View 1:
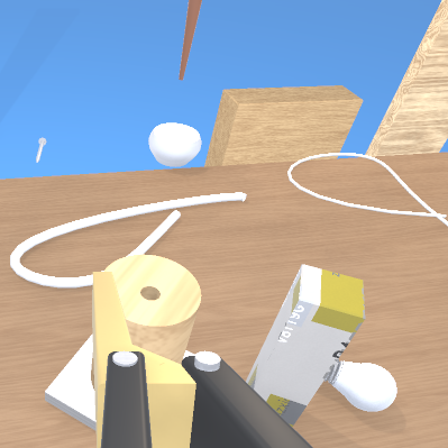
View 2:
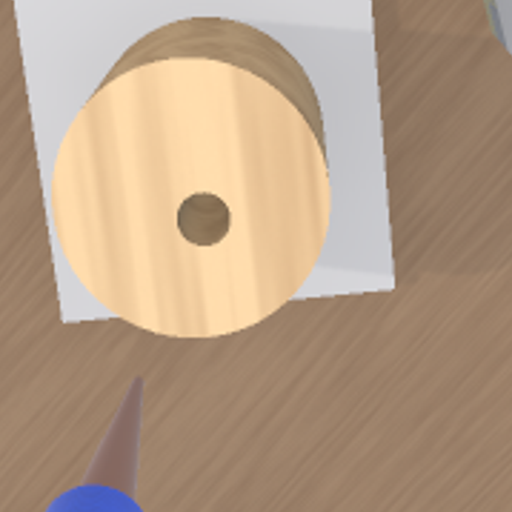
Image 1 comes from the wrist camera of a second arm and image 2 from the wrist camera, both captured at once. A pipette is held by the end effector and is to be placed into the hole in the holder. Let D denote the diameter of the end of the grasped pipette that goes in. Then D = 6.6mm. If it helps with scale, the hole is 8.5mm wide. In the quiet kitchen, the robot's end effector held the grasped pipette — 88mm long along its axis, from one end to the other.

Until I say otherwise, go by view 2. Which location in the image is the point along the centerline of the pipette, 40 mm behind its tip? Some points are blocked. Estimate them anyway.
(105, 501)
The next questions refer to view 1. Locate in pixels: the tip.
(180, 79)
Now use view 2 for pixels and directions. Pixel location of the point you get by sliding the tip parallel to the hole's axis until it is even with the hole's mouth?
(181, 225)
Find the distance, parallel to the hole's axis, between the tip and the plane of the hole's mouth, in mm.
88.7 mm
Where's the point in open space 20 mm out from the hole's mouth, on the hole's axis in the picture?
(197, 246)
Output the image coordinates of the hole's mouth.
(203, 219)
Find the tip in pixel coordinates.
(138, 382)
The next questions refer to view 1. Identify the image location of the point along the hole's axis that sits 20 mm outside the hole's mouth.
(157, 257)
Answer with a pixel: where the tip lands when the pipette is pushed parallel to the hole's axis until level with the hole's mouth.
(142, 290)
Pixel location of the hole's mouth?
(150, 293)
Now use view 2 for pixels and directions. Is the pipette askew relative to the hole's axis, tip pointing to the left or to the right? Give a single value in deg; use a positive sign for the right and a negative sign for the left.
0
